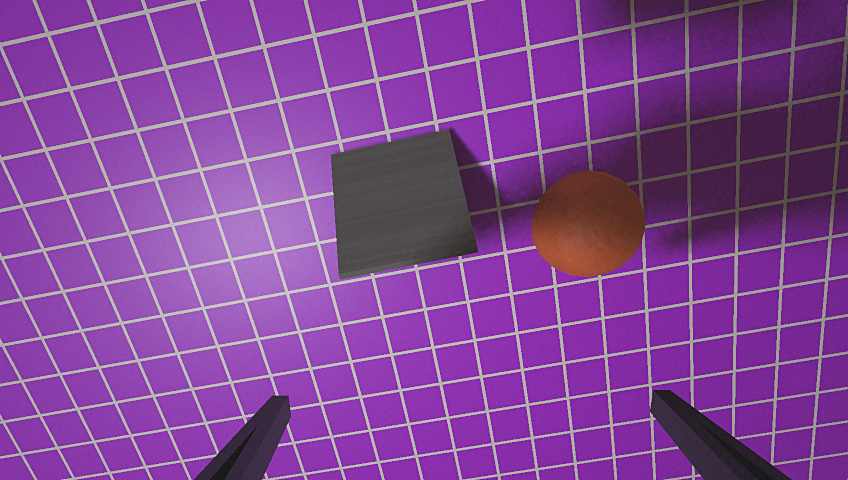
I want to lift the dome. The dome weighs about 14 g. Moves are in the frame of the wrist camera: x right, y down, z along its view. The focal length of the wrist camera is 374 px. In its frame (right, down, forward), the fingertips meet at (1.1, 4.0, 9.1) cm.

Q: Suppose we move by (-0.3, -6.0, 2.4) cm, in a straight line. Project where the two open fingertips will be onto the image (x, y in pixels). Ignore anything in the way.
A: (307, 178) and (592, 173)

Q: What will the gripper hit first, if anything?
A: Nothing
